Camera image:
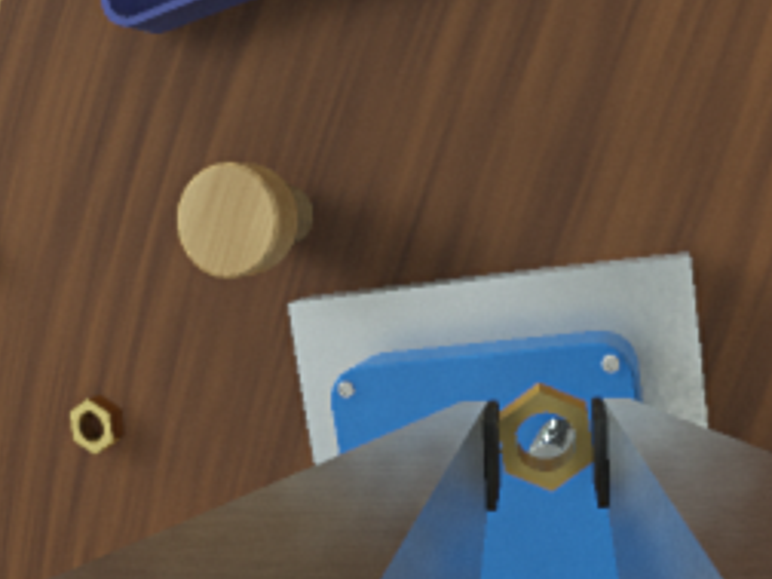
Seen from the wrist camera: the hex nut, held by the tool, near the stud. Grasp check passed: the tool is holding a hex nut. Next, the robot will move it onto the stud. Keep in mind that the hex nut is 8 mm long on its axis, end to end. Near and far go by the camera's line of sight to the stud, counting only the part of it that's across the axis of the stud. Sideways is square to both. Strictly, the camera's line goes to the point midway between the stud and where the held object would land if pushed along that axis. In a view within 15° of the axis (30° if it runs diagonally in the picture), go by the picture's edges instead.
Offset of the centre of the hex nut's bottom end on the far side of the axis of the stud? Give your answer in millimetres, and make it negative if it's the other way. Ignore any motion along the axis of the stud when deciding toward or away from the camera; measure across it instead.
-17.2
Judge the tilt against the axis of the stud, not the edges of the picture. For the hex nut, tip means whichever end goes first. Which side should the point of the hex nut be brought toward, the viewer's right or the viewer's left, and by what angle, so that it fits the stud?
The viewer's right, 7°
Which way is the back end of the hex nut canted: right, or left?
It's canted right.
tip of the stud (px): (546, 464)
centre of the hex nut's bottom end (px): (545, 430)
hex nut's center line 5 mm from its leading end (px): (545, 437)
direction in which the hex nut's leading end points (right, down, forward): [-0.02, -0.14, 0.99]
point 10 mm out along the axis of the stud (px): (539, 477)
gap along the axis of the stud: 33.6 mm
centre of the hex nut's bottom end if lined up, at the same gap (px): (522, 514)
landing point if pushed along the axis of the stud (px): (566, 391)
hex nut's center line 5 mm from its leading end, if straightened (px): (541, 437)
